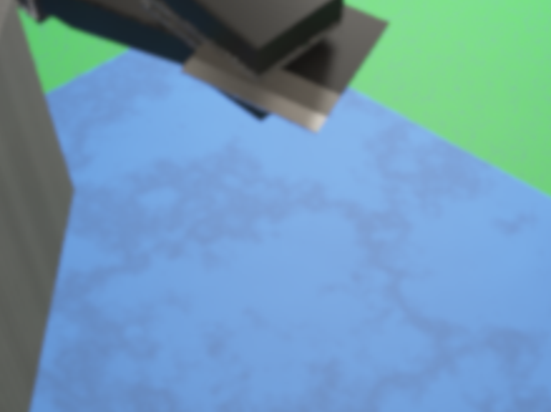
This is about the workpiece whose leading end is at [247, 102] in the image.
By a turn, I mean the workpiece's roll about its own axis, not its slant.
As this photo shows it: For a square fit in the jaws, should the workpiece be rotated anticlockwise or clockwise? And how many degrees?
Anticlockwise, 5°
